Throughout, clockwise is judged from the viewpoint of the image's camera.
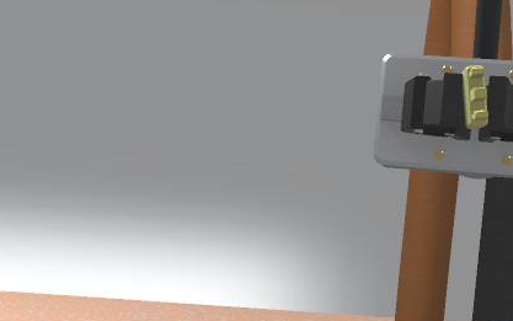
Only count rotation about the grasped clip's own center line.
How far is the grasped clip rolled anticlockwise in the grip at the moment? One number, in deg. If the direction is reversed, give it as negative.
9
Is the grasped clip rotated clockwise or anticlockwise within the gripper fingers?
Anticlockwise
